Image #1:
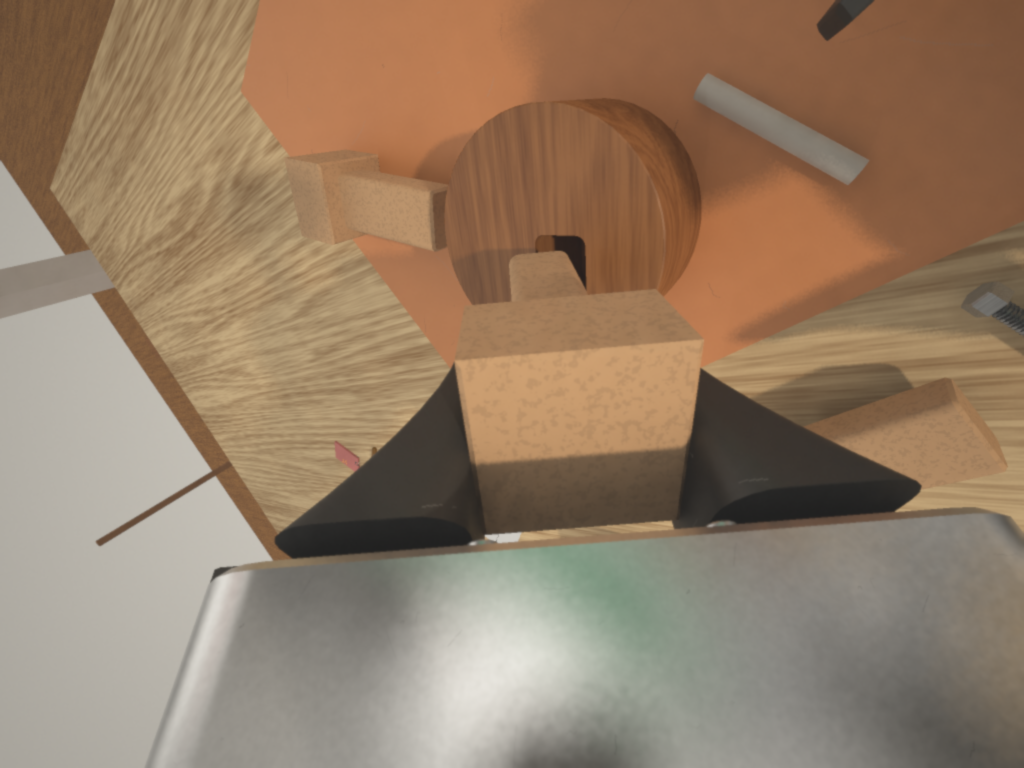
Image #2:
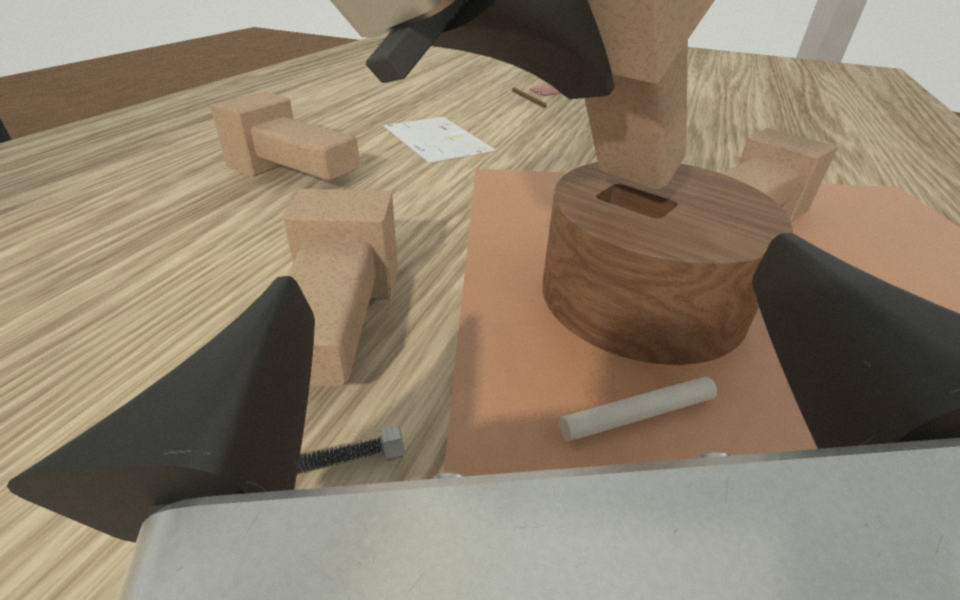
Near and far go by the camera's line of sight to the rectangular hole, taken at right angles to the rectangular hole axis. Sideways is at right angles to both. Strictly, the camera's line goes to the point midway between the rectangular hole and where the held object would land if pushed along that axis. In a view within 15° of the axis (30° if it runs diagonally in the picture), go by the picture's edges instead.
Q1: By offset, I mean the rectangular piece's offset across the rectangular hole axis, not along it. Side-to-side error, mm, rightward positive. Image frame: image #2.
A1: -2 mm
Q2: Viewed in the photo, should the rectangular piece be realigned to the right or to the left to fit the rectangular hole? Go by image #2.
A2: Right
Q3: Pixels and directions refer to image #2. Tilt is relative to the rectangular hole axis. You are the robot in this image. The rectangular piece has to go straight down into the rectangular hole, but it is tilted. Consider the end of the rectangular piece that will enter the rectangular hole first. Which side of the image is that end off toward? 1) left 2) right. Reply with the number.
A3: 2
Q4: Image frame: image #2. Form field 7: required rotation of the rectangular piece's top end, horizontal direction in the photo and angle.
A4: Right, 11°
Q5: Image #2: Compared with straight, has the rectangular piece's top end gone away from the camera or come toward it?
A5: Toward
